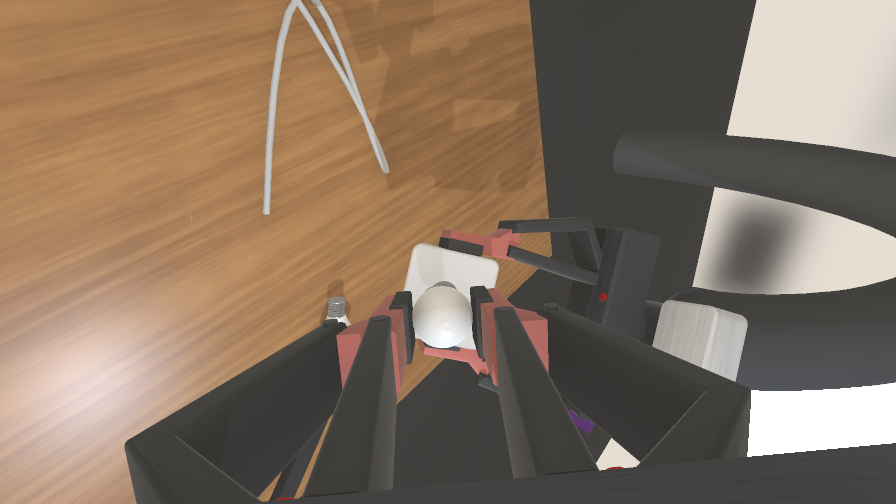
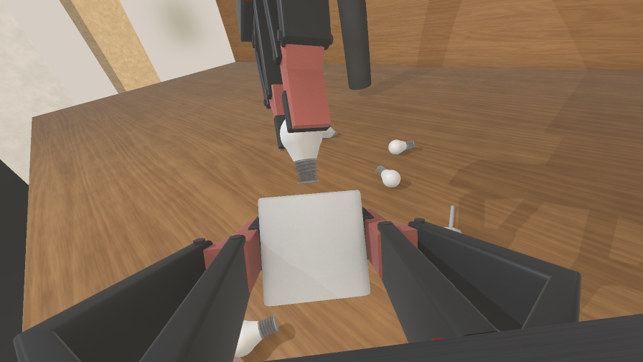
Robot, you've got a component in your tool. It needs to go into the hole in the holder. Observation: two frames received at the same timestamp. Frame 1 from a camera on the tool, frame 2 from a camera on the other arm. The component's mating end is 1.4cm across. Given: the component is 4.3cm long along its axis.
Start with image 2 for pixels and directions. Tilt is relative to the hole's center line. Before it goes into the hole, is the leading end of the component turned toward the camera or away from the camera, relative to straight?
away

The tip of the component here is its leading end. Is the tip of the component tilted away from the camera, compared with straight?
Yes

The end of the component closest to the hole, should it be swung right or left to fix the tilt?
It should be swung left.

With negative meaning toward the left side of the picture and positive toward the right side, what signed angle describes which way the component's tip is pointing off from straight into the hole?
+3°

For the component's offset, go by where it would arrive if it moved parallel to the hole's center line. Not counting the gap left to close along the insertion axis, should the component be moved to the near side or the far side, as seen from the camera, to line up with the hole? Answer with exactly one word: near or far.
near
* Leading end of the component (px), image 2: (308, 183)
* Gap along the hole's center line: 8.3 mm
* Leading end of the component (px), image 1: (435, 298)
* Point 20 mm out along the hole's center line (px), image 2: (309, 162)
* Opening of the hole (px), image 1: (443, 294)
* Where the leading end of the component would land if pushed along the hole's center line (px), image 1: (435, 295)
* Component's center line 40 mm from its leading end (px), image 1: (445, 324)
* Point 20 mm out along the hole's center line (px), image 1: (445, 302)
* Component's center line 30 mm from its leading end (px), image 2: (301, 134)
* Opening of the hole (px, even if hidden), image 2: (311, 196)
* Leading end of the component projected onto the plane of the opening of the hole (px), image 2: (309, 196)

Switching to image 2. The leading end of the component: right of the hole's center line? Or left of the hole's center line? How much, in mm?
Left, 1.4 mm

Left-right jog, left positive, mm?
-1.4 mm
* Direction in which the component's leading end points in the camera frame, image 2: [0.14, 0.99, 0.01]
